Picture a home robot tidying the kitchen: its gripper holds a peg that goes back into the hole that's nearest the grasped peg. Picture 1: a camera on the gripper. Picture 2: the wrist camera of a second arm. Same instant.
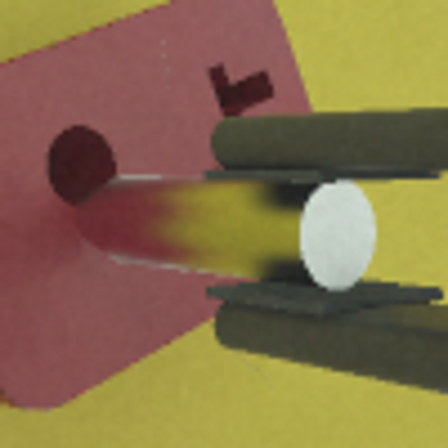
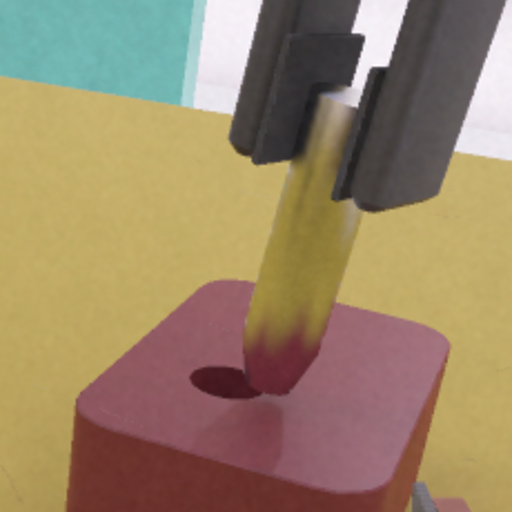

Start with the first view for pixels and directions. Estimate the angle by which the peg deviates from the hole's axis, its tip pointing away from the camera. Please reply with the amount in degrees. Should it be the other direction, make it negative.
-1.7
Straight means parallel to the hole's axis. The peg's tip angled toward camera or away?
toward
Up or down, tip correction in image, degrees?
Down 5.8°
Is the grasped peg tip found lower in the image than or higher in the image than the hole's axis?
lower
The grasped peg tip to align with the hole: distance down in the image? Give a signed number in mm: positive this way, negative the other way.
-9
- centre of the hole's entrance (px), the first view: (81, 167)
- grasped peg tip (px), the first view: (95, 216)
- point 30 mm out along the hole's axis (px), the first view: (192, 148)
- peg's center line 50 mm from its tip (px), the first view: (323, 233)
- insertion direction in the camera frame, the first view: [-0.49, 0.12, 0.86]
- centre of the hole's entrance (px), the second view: (227, 382)
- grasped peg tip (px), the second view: (268, 383)
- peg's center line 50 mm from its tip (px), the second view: (349, 113)
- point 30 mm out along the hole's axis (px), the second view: (252, 228)
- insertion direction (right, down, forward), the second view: [-0.13, 0.87, 0.48]
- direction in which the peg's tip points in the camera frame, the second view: [-0.23, 0.83, 0.50]
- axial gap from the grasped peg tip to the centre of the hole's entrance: 3 mm
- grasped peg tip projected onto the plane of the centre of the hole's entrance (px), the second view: (265, 399)
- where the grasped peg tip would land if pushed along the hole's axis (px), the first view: (85, 217)
